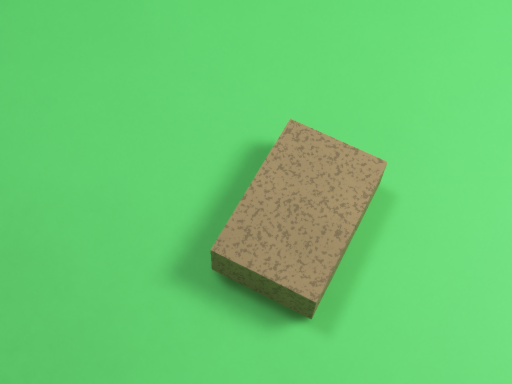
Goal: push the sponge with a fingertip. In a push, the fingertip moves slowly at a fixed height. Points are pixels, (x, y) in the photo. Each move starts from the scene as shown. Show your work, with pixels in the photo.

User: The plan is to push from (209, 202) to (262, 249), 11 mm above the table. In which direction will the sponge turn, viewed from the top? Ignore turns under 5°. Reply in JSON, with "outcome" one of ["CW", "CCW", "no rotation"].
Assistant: Center of mass: (300, 215)
Looking along the push, its line passes 31 mm right of the center of mass.
Pushing on the right turns it counterclockwise.
Answer: {"outcome": "CCW"}

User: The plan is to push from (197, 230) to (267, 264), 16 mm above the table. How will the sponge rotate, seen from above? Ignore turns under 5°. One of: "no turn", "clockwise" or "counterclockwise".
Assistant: Center of mass: (300, 215)
Looking along the push, its line passes 39 mm right of the center of mass.
Pushing on the right turns it counterclockwise.
Answer: counterclockwise

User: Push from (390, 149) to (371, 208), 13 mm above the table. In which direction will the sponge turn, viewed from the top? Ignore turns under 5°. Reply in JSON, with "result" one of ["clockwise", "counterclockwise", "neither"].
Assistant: Center of mass: (300, 215)
Looking along the push, its line passes 39 mm left of the center of mass.
Pushing on the left turns it clockwise.
Answer: {"result": "clockwise"}

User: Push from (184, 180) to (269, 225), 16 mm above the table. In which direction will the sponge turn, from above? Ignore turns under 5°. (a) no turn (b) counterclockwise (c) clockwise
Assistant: Center of mass: (300, 215)
Looking along the push, its line passes 16 mm right of the center of mass.
Pushing on the right turns it counterclockwise.
Answer: b

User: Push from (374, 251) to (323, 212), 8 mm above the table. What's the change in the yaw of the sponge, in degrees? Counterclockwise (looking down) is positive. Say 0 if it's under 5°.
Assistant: Center of mass: (300, 215)
Looking along the push, its line passes 13 mm right of the center of mass.
Pushing on the right turns it counterclockwise.
Answer: 18

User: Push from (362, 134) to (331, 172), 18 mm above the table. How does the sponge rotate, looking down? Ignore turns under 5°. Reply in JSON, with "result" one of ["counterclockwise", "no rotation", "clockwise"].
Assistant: Center of mass: (300, 215)
Looking along the push, its line passes 1 mm right of the center of mass.
That leaves almost no lever to turn it.
Answer: {"result": "no rotation"}
